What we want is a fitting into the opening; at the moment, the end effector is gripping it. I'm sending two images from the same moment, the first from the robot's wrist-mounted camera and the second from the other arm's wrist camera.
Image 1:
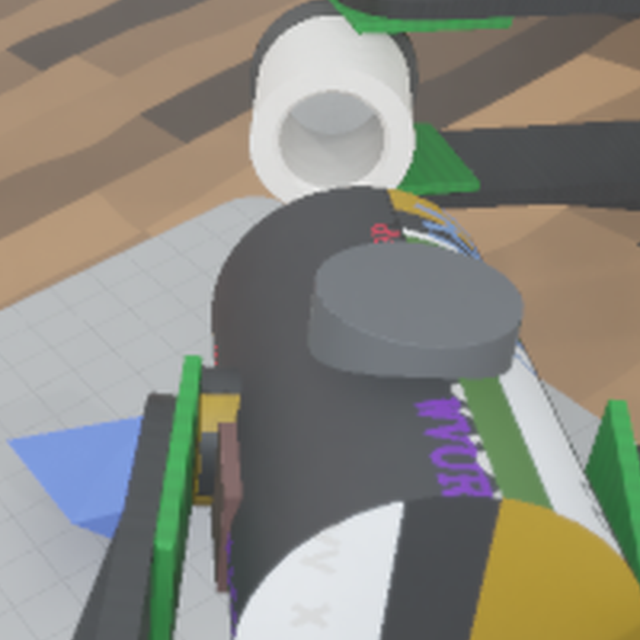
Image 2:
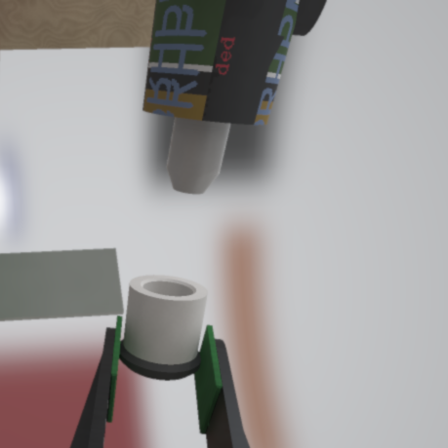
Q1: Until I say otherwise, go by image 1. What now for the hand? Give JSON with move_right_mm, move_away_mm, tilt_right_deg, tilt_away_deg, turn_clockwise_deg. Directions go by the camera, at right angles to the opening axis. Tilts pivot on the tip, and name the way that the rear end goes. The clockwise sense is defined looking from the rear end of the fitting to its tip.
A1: {"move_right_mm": 0.0, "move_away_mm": 1.9, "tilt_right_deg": -8, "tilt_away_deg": 1, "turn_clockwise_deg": 0}
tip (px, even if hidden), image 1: (328, 231)
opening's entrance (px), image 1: (331, 143)
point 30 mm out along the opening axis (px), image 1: (328, 248)
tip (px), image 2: (188, 190)
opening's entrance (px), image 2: (168, 286)
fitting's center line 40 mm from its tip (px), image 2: (221, 22)
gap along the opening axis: 29 mm
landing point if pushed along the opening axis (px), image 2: (174, 287)
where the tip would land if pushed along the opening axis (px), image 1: (331, 131)
